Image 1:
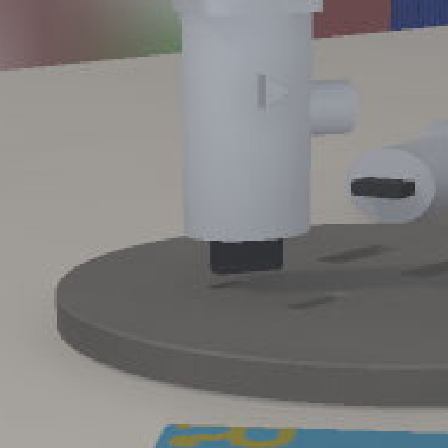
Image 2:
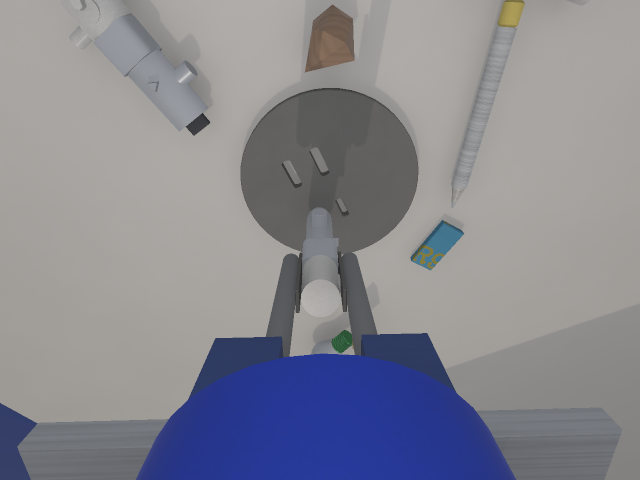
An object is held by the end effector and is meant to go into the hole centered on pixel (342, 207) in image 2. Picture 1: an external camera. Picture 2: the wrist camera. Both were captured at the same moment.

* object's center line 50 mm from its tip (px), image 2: (320, 272)
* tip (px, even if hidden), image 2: (319, 217)
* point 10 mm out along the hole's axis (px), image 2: (343, 216)
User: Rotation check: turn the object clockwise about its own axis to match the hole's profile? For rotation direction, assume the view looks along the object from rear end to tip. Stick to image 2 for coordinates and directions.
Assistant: no
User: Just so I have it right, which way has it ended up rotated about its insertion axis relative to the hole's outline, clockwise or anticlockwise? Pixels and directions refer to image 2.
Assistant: Clockwise
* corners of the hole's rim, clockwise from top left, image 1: (279, 305), (332, 291), (352, 295), (299, 309)
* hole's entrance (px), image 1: (316, 300)
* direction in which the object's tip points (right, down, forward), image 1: [0.01, 0.93, 0.37]
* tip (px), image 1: (246, 270)
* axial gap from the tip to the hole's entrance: 2.1 mm
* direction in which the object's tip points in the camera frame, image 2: [-0.02, -0.54, 0.84]
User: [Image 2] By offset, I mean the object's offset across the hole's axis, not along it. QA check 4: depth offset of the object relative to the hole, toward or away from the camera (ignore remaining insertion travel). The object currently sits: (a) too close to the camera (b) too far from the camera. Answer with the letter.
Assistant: b
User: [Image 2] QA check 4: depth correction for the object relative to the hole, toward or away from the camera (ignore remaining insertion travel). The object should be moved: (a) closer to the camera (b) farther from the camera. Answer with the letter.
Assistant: a
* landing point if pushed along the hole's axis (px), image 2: (319, 215)
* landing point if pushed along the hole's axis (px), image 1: (246, 285)
